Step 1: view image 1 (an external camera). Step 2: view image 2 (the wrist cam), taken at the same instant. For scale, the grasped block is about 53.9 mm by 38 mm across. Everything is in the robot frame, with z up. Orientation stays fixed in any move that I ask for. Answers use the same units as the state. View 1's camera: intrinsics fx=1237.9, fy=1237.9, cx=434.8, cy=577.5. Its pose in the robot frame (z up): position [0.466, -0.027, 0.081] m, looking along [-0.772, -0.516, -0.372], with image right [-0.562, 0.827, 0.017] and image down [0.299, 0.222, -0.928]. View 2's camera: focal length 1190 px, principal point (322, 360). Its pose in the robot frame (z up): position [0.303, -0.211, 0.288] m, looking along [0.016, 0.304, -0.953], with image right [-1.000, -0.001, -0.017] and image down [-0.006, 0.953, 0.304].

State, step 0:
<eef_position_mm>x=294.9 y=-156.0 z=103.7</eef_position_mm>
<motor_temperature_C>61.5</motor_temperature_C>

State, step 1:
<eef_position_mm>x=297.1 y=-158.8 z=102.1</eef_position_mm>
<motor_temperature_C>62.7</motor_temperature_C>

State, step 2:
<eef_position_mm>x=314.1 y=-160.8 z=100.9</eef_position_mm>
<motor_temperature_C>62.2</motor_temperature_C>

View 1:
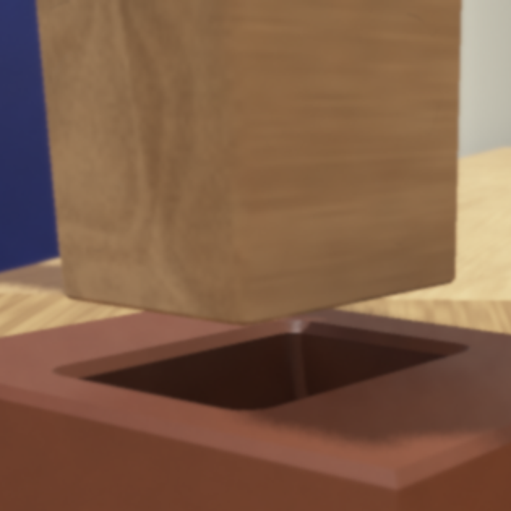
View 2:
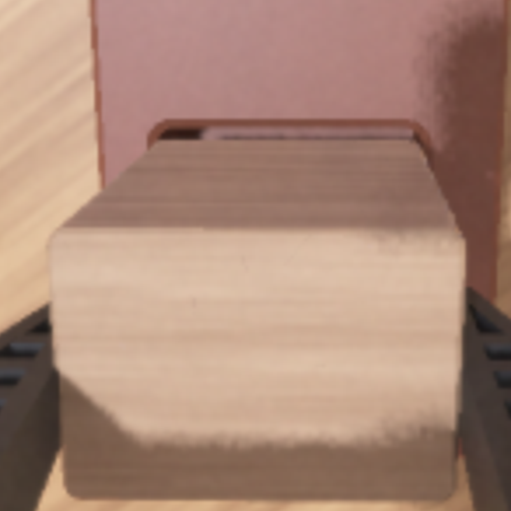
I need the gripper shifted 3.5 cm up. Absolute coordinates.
x=314.1 y=-160.8 z=135.9
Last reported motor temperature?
62.2 C
